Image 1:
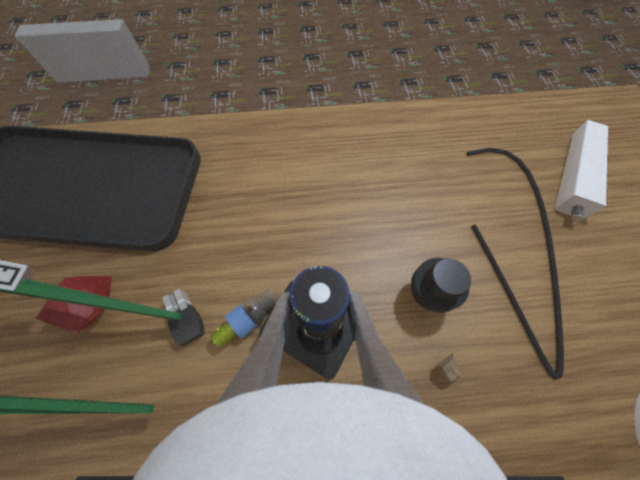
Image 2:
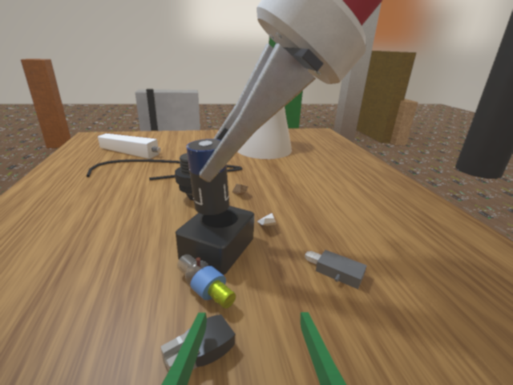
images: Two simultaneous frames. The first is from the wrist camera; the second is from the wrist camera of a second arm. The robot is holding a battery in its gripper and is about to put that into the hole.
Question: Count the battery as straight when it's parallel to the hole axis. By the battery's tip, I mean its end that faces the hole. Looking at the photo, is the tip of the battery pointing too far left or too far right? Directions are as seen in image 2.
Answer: It's pointing too far right.
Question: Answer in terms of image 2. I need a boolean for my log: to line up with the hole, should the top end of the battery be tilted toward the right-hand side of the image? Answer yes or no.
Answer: yes
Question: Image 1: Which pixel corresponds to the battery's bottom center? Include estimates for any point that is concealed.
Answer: (320, 317)
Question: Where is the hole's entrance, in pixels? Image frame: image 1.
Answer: (319, 329)
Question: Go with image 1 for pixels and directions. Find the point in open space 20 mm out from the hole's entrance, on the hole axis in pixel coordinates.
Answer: (319, 325)
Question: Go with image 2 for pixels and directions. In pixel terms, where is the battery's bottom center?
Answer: (212, 206)
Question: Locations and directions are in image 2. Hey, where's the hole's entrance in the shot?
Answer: (219, 217)
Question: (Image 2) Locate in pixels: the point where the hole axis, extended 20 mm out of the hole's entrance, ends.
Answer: (219, 199)
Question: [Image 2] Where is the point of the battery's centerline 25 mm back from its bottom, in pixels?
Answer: (209, 182)
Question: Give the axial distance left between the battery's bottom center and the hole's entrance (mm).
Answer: 12.4 mm
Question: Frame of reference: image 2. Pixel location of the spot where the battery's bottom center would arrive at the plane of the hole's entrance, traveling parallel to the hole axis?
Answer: (212, 217)
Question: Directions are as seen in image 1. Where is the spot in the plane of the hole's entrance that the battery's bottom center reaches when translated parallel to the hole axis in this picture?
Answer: (320, 320)
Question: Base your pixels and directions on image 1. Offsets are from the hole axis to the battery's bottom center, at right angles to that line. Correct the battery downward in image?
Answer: Yes
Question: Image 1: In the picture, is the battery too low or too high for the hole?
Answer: It's too high in the picture.
